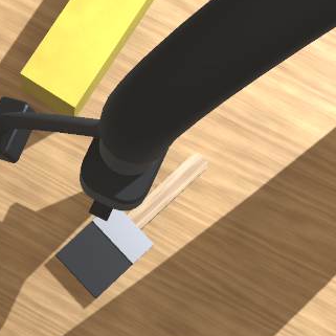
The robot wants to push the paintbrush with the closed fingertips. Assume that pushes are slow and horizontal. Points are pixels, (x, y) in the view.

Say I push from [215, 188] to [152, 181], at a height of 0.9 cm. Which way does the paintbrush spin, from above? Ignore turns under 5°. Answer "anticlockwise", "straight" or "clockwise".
anticlockwise
